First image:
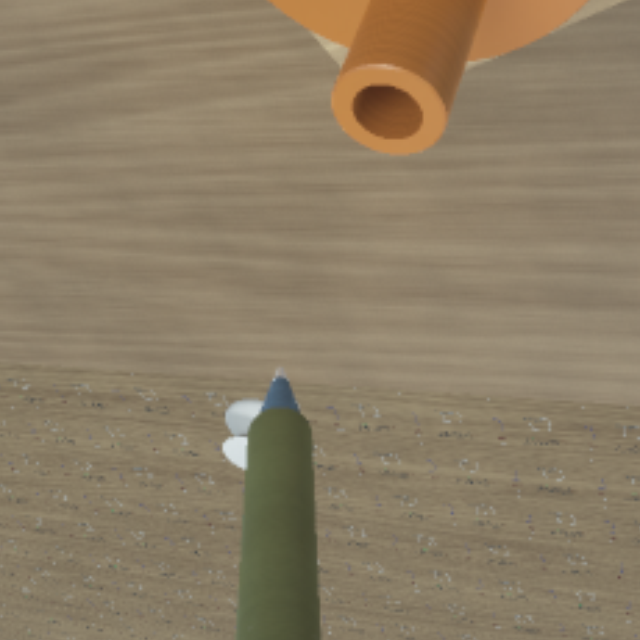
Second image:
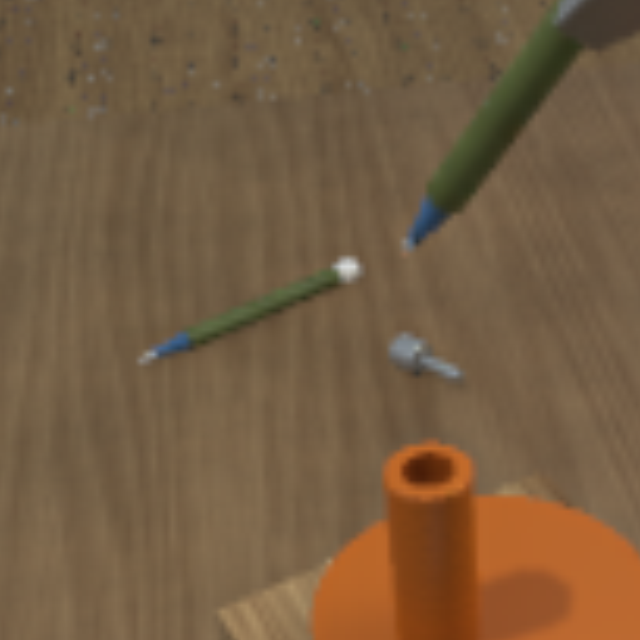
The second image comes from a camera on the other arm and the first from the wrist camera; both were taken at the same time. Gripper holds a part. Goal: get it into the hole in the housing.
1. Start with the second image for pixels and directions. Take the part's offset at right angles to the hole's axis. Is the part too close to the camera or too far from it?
Too far
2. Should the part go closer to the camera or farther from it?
Closer
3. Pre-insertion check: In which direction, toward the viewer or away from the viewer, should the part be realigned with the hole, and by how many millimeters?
Toward the viewer, 2.5 mm
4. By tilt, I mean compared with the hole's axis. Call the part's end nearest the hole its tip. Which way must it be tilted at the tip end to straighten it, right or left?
right
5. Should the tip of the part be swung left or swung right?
It should be swung right.
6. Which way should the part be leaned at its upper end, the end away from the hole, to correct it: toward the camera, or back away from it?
Back away from it
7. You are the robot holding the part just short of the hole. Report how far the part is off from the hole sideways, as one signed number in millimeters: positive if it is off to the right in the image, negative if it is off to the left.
-2.0 mm
